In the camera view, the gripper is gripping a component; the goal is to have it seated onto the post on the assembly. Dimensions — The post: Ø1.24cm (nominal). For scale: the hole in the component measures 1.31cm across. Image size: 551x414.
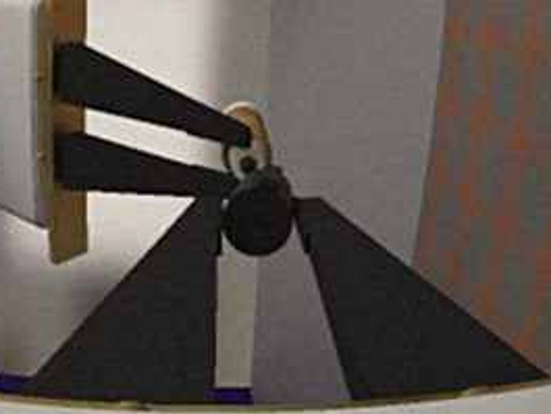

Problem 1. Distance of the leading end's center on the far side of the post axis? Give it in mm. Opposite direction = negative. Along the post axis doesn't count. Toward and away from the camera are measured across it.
2.1
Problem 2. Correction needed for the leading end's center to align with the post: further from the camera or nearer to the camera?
nearer
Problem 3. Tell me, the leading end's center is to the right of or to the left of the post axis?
right
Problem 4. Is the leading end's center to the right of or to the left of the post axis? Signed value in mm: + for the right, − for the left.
3.5
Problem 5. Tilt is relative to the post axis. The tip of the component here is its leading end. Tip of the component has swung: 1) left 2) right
2
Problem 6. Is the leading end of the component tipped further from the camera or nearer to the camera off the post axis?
further
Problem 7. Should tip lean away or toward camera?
toward
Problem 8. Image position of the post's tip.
x=249, y=171
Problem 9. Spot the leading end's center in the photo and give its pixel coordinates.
x=264, y=195
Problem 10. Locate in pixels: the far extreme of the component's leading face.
x=269, y=222
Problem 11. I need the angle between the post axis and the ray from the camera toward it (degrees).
16 degrees
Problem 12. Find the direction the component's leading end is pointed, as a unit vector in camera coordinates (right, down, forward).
[0.09, -0.01, 1.00]
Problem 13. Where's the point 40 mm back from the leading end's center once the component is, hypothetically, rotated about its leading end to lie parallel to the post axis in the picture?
x=275, y=250
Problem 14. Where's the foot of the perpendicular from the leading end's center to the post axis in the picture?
x=251, y=191
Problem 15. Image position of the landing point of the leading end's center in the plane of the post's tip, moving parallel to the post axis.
x=260, y=175
